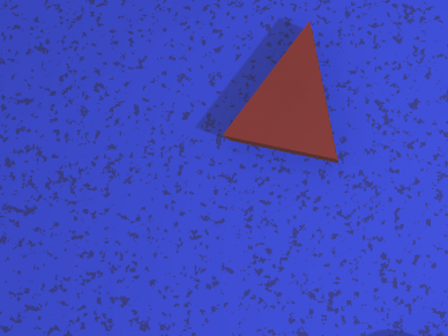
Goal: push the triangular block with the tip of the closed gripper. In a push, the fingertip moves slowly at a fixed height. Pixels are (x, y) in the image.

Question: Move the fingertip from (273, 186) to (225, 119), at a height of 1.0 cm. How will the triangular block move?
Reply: It slides, and turns clockwise by about 35° (seen from above).
